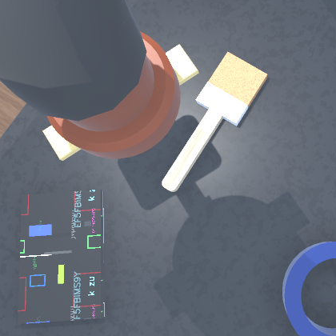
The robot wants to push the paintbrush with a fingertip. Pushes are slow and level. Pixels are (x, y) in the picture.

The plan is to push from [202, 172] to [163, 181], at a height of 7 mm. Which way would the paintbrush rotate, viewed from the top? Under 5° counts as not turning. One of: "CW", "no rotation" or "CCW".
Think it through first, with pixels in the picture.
In the picture, it goes mostly left.
The center of mass is at [217, 110].
The push's line passes below the center of mass.
Pushing left, below the center of mass, turns it clockwise.
Answer: CW
